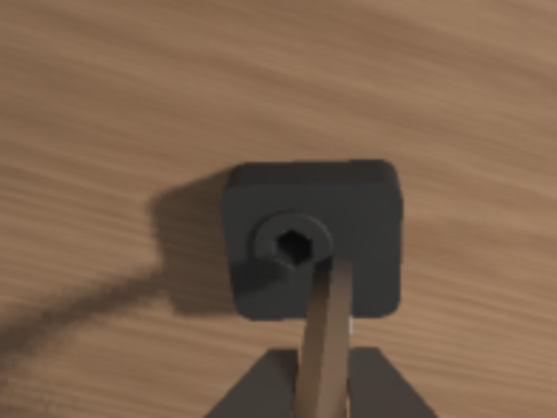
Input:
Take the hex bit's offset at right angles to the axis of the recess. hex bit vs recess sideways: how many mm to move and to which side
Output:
9.7 mm, left

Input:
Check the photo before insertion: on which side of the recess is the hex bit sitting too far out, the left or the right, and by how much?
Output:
The right, 9.7 mm

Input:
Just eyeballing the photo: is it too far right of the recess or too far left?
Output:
It's too far right.

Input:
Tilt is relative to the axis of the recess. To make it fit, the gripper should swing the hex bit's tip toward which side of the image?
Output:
Left

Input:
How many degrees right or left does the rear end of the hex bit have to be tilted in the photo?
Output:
3° right.

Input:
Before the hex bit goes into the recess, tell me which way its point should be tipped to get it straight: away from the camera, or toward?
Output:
Toward

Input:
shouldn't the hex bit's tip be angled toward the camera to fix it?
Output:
yes
